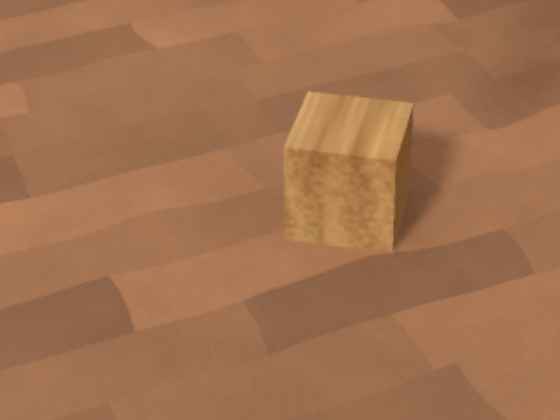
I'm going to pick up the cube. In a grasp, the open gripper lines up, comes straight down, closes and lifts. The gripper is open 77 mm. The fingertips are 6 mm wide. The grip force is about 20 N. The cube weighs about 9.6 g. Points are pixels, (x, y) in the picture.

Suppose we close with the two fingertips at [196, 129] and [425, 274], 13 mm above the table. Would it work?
No.
